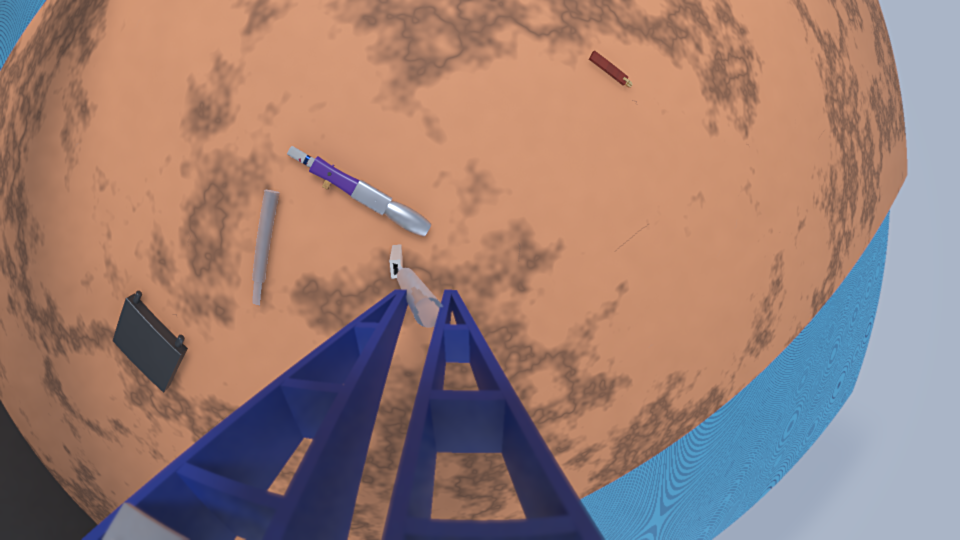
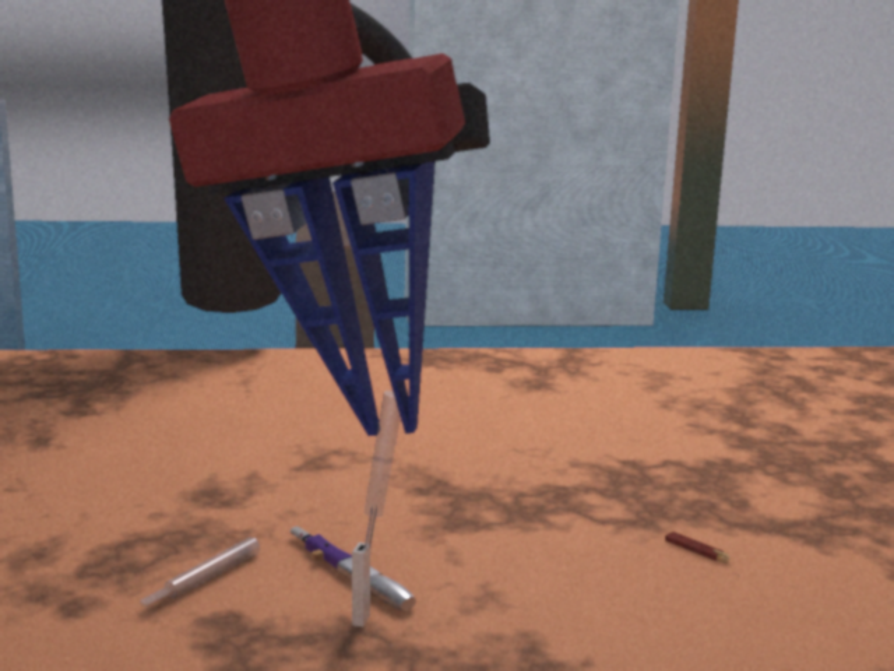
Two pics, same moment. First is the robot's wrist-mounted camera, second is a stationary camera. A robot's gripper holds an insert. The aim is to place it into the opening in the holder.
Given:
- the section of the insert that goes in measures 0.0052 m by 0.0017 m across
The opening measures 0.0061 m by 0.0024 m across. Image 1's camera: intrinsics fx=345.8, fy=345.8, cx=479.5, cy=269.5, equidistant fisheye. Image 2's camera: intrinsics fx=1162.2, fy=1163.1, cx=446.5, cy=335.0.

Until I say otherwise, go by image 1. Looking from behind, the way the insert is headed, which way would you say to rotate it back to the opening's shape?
Clockwise.
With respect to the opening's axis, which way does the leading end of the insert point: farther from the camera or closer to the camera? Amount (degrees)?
farther, 7°
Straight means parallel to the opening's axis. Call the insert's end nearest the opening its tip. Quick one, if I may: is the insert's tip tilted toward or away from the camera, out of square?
Away
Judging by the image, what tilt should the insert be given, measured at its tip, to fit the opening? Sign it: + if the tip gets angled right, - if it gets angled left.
6°
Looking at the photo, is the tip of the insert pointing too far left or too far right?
It's pointing too far left.
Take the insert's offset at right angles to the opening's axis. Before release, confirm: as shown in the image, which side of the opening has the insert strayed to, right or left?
Right
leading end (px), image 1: [402, 270]
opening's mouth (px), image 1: [395, 269]
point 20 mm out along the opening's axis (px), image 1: [394, 282]
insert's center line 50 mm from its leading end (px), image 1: [419, 297]
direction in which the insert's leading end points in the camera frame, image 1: [-0.33, -0.17, 0.93]
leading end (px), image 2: [367, 547]
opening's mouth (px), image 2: [361, 547]
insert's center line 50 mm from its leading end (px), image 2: [387, 433]
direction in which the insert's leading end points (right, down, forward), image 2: [-0.18, 0.96, 0.23]
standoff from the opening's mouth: 0.9 mm
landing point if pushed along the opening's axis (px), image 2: [367, 549]
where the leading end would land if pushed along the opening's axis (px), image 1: [402, 270]
